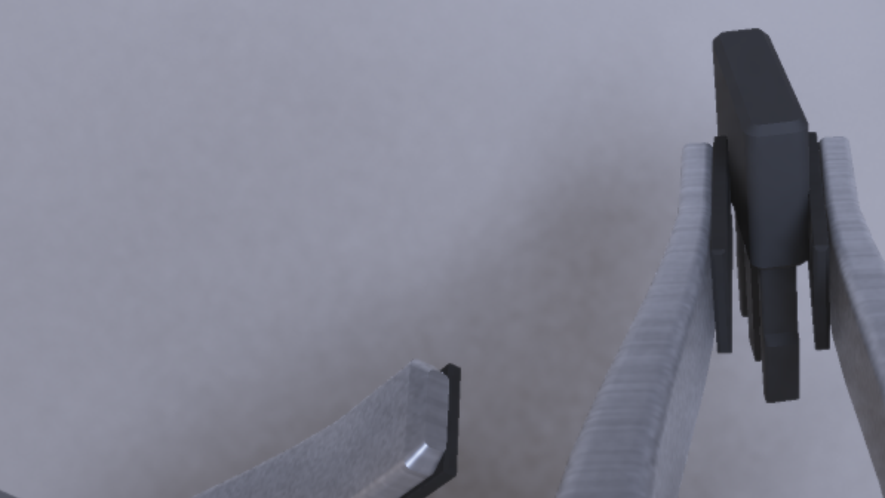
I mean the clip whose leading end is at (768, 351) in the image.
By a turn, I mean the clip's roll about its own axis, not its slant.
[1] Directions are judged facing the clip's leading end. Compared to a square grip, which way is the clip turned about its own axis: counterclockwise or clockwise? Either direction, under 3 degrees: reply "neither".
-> clockwise
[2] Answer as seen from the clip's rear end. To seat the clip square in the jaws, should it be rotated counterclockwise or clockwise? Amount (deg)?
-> clockwise, 9 degrees
